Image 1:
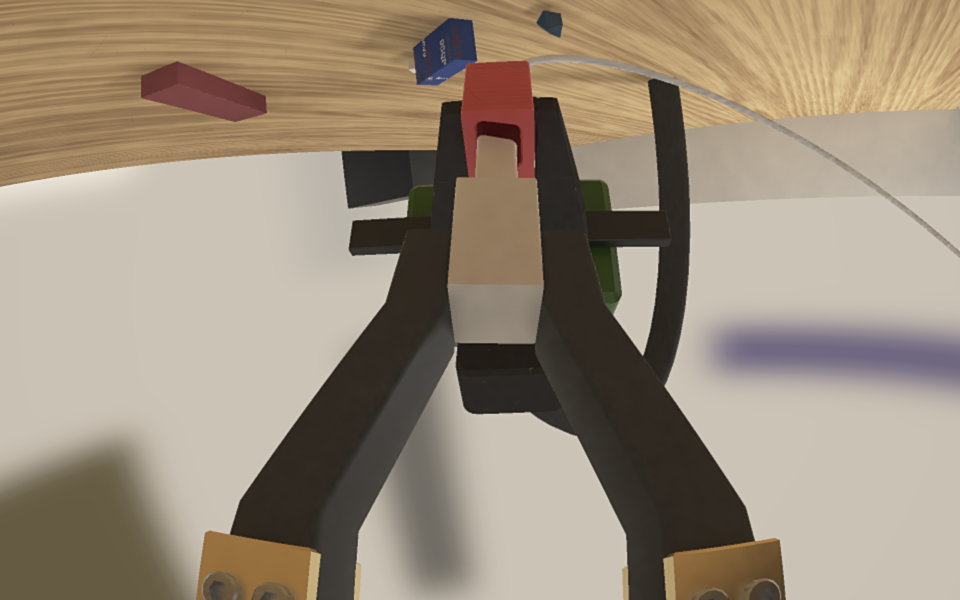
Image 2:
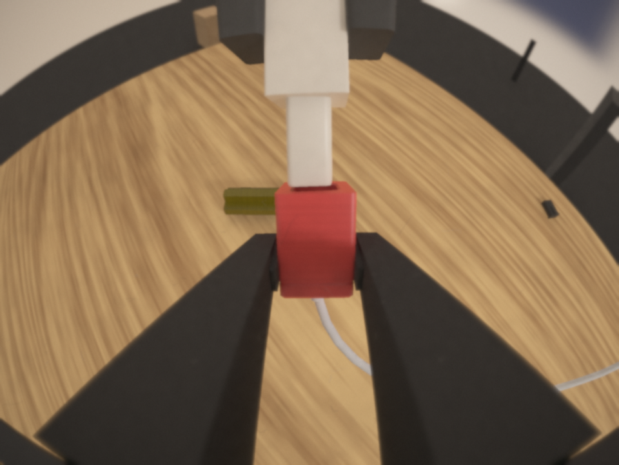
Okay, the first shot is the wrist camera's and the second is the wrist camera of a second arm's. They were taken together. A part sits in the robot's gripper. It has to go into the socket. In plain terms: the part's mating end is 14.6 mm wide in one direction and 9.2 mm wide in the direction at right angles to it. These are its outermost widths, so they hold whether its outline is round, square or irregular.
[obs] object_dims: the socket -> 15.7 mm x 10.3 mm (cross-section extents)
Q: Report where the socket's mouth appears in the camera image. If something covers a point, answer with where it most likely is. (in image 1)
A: [499, 147]
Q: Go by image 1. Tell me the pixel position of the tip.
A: [496, 157]
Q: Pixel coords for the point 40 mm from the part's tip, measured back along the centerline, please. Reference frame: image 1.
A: [495, 292]
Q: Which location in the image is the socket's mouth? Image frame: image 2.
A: [315, 186]
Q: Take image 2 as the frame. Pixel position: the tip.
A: [311, 182]
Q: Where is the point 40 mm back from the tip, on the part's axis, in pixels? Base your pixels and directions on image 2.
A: [308, 17]
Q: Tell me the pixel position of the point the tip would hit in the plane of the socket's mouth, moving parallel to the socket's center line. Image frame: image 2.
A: [311, 187]
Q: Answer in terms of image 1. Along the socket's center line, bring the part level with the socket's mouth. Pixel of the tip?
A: [496, 154]
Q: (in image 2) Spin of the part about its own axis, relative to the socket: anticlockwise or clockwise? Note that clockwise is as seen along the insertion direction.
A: clockwise
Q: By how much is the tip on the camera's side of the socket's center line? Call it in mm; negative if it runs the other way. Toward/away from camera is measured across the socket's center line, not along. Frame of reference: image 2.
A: 2
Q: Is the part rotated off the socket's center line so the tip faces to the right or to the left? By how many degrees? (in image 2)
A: 0°
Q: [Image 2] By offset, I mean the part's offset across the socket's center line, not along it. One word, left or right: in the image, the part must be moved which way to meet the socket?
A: right
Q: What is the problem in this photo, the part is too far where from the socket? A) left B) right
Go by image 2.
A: A
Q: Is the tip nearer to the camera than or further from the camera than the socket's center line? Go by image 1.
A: further
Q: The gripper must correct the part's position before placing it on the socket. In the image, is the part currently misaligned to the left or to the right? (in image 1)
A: To the left
